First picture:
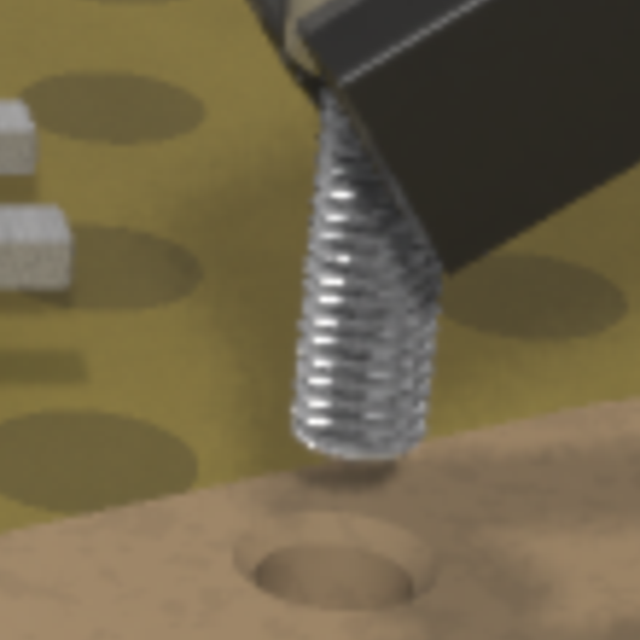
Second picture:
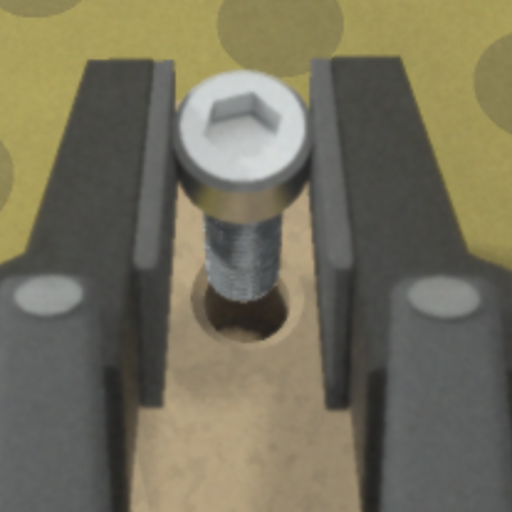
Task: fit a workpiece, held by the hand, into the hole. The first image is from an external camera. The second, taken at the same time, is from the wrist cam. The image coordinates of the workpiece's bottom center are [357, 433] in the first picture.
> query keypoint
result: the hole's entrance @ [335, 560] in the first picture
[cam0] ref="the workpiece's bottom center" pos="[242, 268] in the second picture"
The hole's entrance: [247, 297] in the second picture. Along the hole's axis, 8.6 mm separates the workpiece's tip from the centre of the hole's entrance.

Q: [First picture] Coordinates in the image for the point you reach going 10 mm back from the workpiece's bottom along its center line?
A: [373, 276]
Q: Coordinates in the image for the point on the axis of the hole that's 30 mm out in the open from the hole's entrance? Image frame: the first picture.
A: [383, 85]
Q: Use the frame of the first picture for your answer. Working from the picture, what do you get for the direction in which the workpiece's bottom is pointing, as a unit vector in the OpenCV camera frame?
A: [-0.05, 0.86, 0.51]
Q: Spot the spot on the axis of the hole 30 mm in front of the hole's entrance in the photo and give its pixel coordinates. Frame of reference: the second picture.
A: [247, 169]
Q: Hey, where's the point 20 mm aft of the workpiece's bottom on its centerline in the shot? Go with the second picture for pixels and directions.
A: [242, 179]
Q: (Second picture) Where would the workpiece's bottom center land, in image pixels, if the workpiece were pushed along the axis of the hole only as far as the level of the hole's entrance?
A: [243, 300]
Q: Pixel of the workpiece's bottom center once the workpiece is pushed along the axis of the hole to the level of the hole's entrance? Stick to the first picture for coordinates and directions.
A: [344, 563]
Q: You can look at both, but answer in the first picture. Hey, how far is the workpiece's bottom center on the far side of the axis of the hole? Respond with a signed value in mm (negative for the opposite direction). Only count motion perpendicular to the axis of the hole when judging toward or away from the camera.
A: -0.3
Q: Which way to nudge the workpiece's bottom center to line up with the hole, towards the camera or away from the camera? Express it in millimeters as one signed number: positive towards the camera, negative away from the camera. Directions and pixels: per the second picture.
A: -0.4
